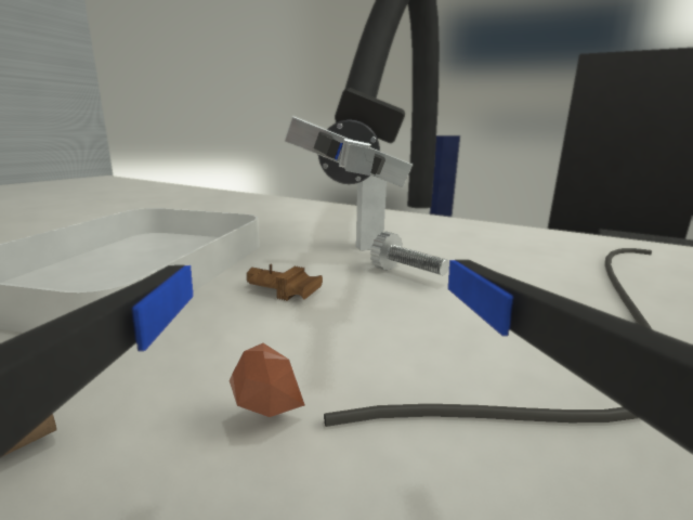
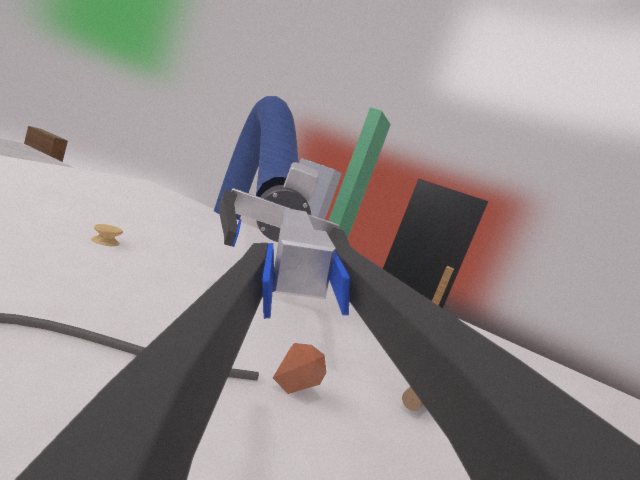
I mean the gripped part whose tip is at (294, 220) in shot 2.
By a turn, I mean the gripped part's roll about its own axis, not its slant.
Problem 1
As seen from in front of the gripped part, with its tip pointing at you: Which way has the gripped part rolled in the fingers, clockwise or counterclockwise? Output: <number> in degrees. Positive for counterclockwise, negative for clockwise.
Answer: 10
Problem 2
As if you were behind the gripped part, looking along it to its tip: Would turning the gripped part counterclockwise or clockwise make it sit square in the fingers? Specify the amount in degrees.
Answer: counterclockwise, 10°
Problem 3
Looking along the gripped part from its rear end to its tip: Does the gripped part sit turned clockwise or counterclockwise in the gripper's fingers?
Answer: clockwise
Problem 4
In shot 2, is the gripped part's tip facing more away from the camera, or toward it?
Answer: away
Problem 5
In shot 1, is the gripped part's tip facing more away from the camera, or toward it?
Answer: toward
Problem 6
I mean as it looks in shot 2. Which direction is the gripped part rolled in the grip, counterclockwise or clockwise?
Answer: clockwise
